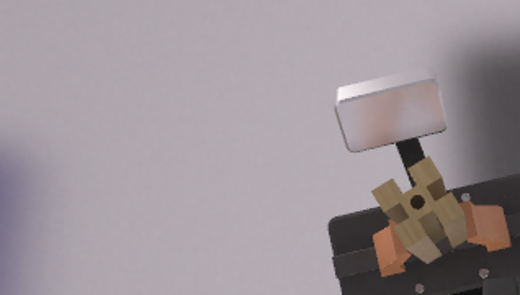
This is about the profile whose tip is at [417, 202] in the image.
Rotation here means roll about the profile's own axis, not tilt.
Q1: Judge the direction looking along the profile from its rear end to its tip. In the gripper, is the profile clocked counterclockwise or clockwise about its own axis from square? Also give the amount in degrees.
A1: 18° clockwise
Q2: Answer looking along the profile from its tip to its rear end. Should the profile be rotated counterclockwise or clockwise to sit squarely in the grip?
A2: clockwise
